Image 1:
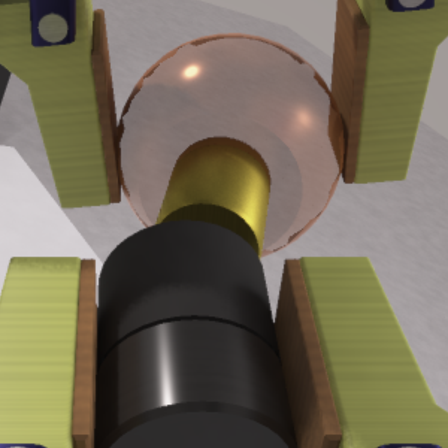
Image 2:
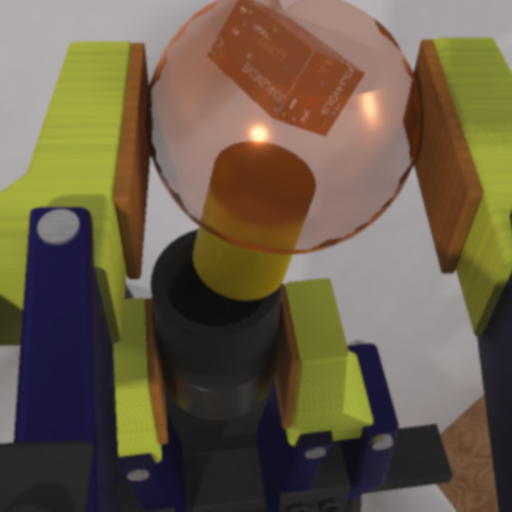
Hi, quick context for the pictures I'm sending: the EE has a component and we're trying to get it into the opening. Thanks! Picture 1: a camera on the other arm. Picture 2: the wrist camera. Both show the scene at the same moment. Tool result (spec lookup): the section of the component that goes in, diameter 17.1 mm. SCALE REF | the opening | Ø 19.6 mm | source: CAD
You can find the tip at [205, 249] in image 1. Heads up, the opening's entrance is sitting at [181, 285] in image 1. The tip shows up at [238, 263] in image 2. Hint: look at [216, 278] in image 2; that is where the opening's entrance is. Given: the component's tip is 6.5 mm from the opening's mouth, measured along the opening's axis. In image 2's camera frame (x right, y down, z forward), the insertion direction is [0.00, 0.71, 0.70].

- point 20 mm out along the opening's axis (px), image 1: [174, 207]
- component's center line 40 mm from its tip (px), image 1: [231, 136]
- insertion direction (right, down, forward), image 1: [0.00, 0.68, -0.74]
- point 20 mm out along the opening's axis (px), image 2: [214, 212]
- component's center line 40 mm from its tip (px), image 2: [291, 86]
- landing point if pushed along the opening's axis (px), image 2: [238, 283]
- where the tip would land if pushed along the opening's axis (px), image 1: [208, 277]
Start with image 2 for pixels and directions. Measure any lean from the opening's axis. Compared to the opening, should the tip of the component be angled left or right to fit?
Right.
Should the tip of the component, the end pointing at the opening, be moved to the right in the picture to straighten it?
Yes
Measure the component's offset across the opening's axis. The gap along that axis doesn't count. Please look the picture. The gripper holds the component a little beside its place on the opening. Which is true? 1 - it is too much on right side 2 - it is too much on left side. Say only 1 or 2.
1
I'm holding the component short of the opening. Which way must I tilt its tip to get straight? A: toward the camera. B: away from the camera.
B
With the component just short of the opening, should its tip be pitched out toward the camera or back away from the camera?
Back away from the camera
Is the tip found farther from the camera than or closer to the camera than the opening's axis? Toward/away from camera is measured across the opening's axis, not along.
closer
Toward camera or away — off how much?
1 mm toward the camera.
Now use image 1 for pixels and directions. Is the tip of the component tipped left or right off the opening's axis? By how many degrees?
left, 11 deg
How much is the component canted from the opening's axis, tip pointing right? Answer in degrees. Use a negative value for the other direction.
-11
